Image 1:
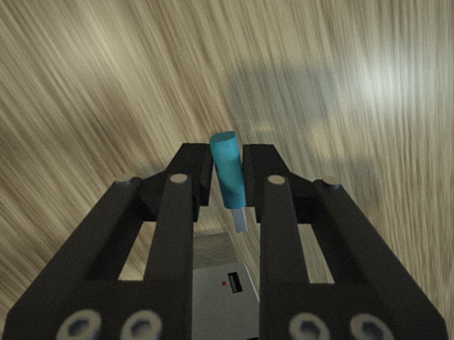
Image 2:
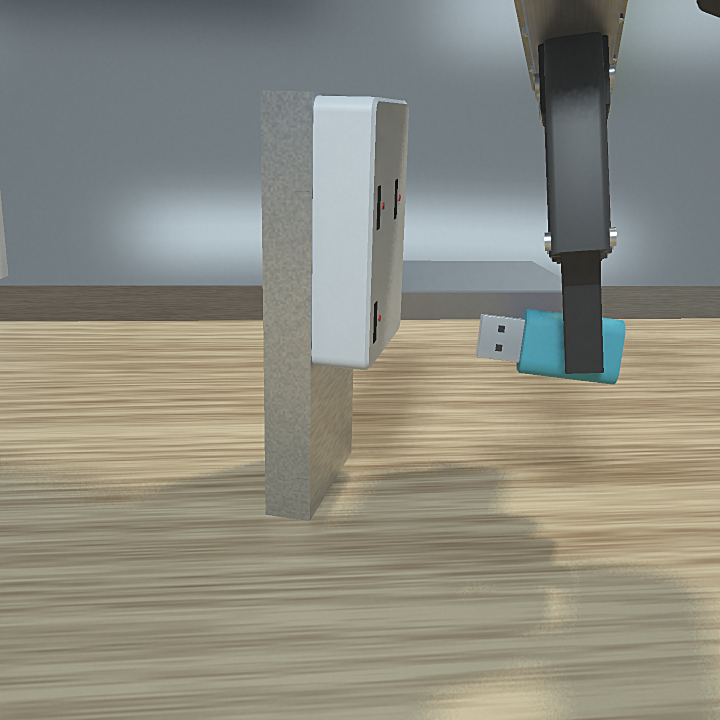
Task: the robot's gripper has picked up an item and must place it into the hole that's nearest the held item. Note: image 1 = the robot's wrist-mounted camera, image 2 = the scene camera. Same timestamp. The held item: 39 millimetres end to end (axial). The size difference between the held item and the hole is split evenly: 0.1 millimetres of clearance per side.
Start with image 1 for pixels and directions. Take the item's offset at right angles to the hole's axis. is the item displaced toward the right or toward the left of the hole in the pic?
toward the right
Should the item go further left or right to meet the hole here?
left
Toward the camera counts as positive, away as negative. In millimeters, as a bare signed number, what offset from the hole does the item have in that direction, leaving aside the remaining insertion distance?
-1.1
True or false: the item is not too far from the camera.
False
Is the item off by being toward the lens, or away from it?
Away from the lens, 1.1 mm.
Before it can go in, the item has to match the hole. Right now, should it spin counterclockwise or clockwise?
counterclockwise
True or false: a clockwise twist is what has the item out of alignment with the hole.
True
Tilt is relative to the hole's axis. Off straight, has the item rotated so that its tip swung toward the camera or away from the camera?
Toward the camera
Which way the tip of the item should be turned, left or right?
It should be turned to the left.
